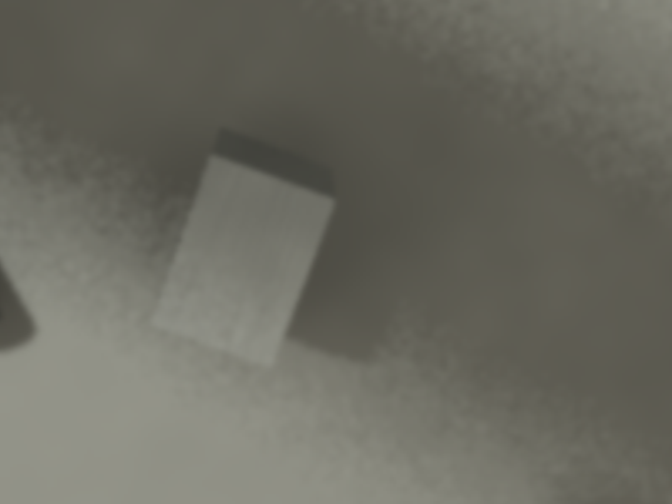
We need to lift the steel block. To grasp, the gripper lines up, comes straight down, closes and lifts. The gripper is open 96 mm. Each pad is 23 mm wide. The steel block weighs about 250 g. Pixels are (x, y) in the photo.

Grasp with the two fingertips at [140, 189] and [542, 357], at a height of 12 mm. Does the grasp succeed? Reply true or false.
true
